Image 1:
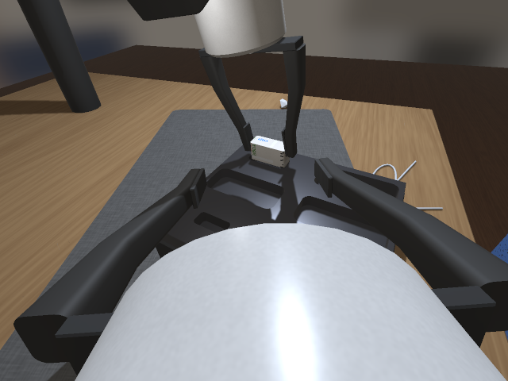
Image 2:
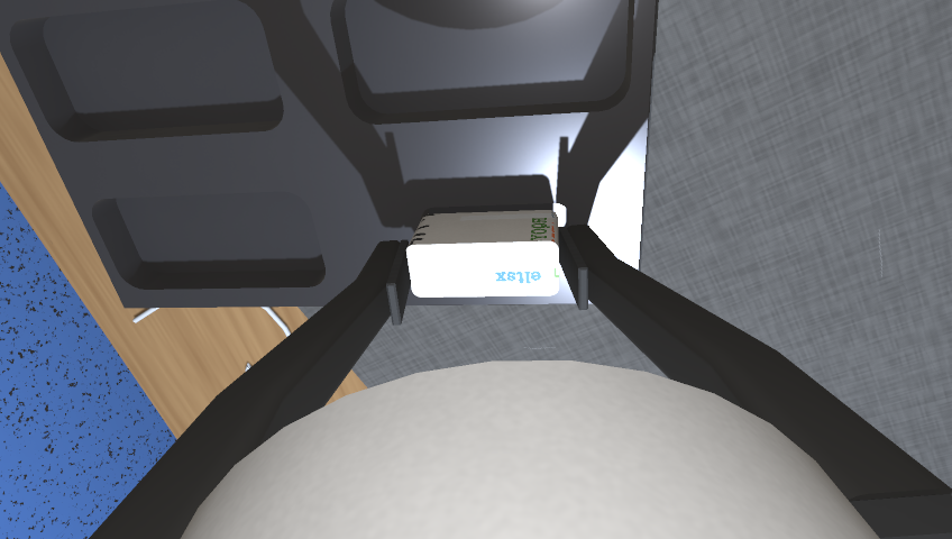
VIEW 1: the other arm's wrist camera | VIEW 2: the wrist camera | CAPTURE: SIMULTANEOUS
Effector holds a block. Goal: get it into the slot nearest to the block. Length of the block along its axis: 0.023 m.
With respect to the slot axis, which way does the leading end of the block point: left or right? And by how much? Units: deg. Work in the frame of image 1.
1° right

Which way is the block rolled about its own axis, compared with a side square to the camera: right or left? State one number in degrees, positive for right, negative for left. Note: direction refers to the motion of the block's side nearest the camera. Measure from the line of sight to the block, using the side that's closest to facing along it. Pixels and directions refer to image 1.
-28

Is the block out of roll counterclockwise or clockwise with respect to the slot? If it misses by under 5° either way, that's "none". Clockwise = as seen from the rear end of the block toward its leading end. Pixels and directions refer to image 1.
none

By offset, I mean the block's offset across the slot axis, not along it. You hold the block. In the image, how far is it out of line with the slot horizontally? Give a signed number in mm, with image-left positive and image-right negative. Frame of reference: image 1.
-1 mm

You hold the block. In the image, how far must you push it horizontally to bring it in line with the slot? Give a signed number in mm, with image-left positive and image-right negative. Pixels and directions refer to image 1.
+1 mm

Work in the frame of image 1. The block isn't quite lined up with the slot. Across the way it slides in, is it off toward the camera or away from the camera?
toward

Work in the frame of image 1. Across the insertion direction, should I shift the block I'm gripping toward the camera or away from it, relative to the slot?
I should shift it away from the camera.
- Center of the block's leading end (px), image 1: [270, 159]
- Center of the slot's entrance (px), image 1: [269, 159]
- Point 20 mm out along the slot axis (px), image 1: [269, 145]
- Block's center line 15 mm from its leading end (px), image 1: [270, 149]
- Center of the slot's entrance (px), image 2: [494, 236]
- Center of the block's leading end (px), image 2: [489, 237]
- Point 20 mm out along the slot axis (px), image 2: [489, 266]
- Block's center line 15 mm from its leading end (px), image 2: [485, 257]
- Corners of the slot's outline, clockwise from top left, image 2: [418, 208], [569, 202], [569, 263], [427, 266]
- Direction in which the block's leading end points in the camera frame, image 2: [0.12, -0.47, 0.87]
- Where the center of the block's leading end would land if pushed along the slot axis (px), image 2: [490, 236]
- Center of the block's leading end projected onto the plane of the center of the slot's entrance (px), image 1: [270, 159]
